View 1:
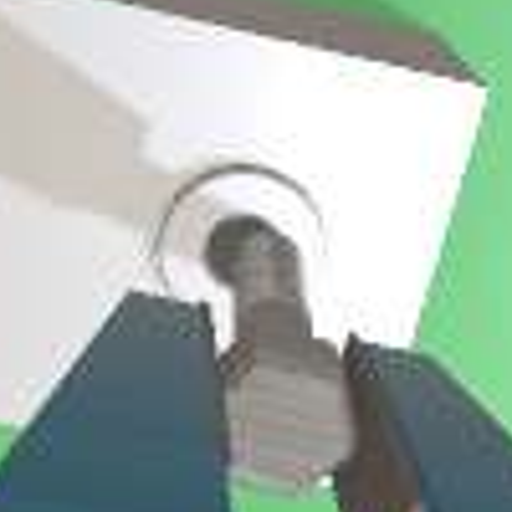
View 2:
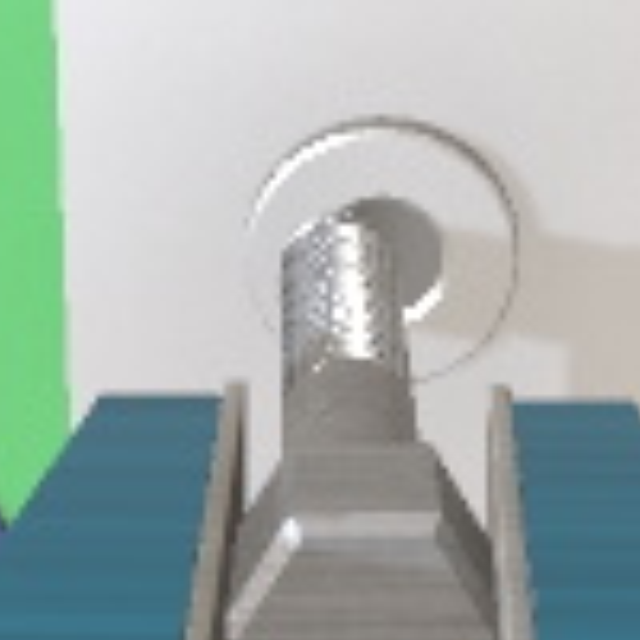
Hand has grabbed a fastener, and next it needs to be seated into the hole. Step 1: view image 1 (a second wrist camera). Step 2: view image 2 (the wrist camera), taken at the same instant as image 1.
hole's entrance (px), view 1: (242, 252)
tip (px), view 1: (268, 264)
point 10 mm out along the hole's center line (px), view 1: (248, 285)
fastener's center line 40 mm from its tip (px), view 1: (277, 421)
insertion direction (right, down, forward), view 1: [-0.06, -0.38, 0.92]
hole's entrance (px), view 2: (381, 261)
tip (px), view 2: (337, 266)
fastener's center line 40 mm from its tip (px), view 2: (363, 619)
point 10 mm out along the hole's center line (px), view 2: (381, 328)
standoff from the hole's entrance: 1.2 mm
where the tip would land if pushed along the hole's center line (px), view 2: (338, 258)
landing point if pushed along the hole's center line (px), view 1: (267, 260)

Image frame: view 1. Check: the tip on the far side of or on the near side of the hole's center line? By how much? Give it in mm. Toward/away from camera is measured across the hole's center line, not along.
far side, 1.4 mm

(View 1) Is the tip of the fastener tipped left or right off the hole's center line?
right

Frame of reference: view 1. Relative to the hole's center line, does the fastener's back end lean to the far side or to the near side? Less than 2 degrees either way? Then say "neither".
neither
